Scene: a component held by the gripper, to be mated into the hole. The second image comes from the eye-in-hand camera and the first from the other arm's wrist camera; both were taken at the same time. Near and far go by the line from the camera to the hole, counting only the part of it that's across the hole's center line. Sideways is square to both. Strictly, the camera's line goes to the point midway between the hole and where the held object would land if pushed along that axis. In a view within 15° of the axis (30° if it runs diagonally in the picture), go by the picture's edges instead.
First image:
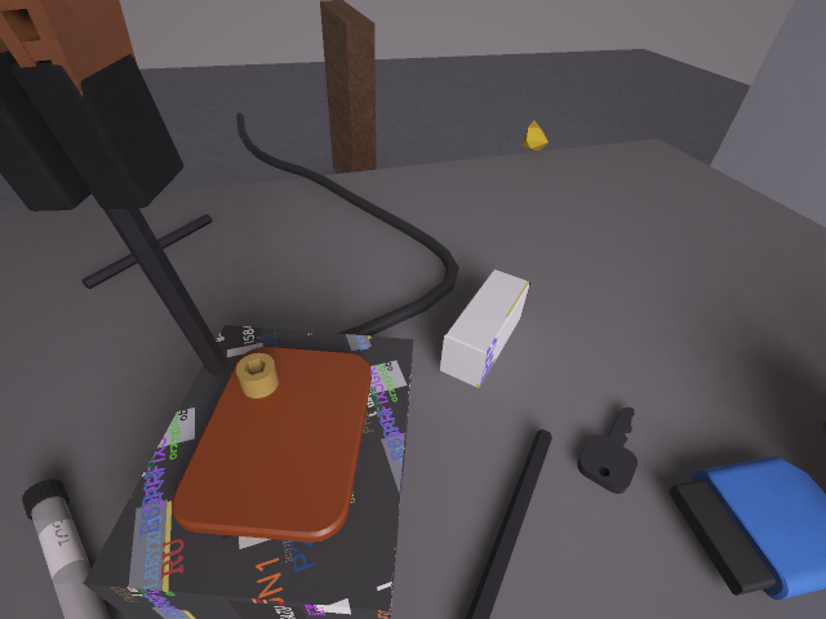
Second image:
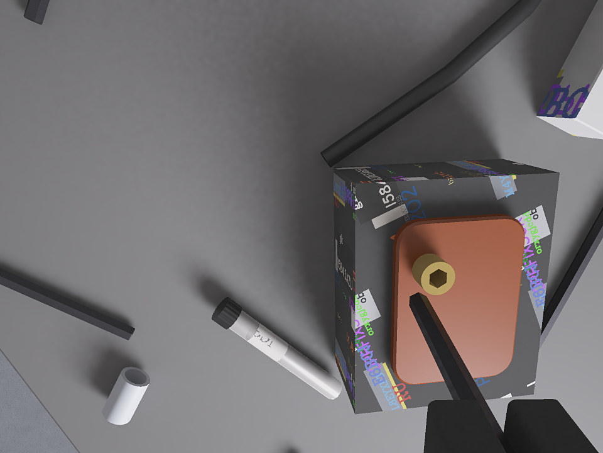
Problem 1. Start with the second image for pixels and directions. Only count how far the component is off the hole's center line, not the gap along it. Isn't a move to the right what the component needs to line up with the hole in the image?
Yes
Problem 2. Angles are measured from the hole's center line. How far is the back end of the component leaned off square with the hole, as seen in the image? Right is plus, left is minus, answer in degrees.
-7°
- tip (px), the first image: (219, 369)
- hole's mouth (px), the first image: (255, 366)
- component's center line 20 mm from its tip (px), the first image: (189, 320)
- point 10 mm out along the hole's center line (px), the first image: (248, 343)
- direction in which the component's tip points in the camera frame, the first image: [0.08, 0.72, 0.69]
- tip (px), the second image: (417, 300)
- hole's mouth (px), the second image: (438, 278)
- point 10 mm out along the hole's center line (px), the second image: (451, 291)
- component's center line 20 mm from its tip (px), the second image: (435, 334)
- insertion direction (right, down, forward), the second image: [-0.13, -0.26, 0.96]
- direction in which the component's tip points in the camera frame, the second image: [-0.01, -0.31, 0.95]
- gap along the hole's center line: 4 mm
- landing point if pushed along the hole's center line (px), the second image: (413, 295)
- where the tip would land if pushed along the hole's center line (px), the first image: (222, 377)
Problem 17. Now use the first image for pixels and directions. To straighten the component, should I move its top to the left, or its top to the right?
Top to the right
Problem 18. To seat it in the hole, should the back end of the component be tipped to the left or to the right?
right
